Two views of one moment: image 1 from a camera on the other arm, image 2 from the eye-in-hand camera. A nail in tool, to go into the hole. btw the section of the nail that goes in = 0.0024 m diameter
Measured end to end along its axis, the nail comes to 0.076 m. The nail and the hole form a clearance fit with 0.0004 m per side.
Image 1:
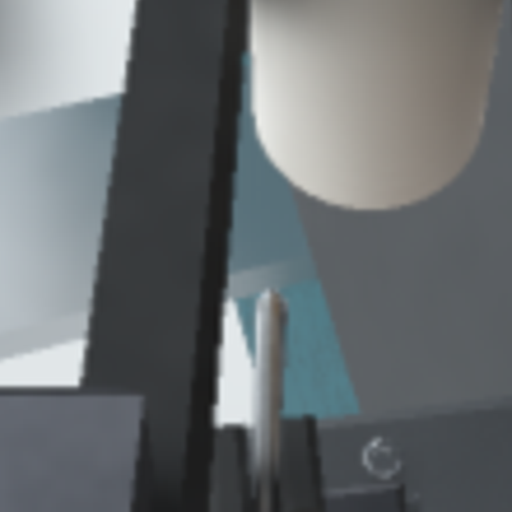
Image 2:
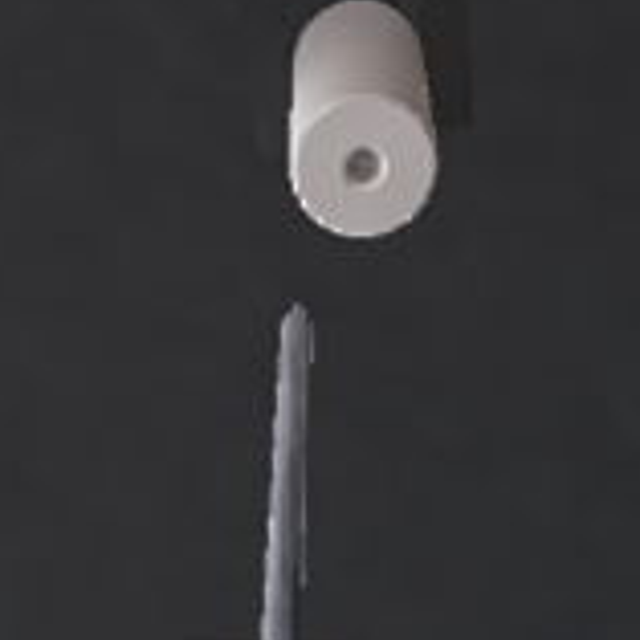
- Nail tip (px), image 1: (272, 290)
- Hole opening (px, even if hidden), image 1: (368, 107)
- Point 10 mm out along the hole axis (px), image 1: (364, 183)
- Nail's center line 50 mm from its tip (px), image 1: (266, 479)
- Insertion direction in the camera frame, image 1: [0.02, -0.60, -0.80]
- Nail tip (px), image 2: (298, 304)
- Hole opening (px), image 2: (364, 168)
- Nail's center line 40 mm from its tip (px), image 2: (282, 625)
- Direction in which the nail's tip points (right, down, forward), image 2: [0.05, -0.70, 0.72]
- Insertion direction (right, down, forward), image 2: [0.03, -0.66, 0.75]
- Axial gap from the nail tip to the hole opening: 27 mm
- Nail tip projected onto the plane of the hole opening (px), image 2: (299, 173)
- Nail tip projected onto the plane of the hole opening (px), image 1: (267, 108)
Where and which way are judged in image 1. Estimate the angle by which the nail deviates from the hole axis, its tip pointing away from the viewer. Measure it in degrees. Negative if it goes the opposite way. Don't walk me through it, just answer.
-3
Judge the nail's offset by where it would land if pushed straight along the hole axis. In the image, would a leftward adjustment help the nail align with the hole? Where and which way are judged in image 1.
No
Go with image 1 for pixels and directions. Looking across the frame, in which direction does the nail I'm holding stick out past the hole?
To the left.
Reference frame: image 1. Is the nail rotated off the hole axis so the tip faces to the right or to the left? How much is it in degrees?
Right, 1°
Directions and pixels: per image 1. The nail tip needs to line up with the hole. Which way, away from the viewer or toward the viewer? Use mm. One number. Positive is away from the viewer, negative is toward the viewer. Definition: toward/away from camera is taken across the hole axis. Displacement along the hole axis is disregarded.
0
